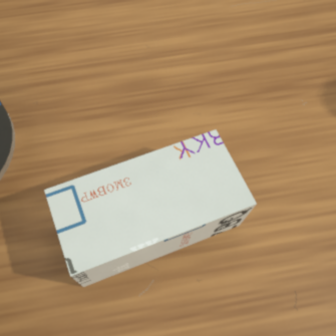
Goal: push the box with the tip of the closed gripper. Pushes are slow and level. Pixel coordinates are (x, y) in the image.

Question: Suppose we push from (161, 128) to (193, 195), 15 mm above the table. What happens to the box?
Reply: It slides, and turns clockwise by about 40° (seen from above).
